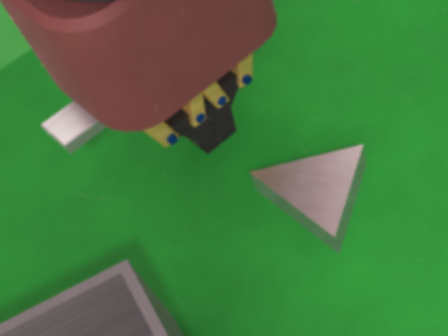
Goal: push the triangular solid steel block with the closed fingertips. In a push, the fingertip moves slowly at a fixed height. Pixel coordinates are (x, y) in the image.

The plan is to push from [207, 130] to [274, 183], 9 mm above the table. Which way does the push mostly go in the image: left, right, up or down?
right

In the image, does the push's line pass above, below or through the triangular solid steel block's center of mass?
Below it

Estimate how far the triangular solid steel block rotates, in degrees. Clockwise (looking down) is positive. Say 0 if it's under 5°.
-24
